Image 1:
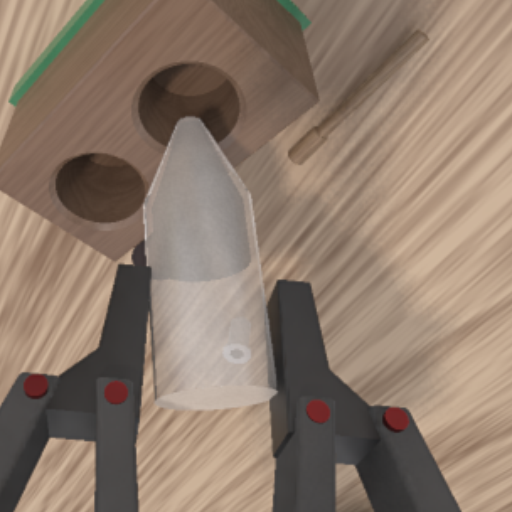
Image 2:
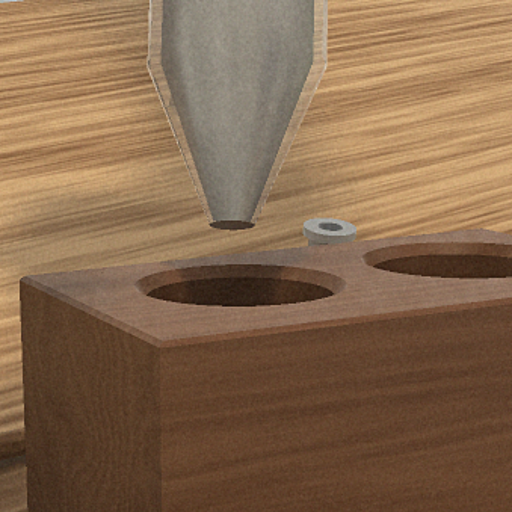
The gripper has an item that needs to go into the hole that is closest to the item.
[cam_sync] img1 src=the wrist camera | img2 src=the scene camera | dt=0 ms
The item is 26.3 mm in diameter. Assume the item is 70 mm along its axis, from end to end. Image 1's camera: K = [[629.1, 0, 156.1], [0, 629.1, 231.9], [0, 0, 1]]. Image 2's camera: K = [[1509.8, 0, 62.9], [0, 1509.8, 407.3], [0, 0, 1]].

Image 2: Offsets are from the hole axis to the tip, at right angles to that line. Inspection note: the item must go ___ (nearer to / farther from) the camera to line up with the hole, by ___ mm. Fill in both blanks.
Farther from, 2.5 mm
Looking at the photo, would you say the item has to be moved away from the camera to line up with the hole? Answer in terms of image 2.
Yes
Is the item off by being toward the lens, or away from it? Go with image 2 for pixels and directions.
Toward the lens, 2.5 mm.
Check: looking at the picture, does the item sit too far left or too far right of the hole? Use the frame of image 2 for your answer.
Too far left
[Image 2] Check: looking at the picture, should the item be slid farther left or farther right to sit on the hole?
Farther right
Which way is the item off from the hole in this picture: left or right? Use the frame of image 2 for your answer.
left
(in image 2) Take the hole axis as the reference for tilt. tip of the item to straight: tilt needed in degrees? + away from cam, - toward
+22°
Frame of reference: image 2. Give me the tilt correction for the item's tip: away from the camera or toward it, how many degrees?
Away from the camera, 22°
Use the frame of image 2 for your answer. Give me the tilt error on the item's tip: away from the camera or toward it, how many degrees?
Toward the camera, 22°
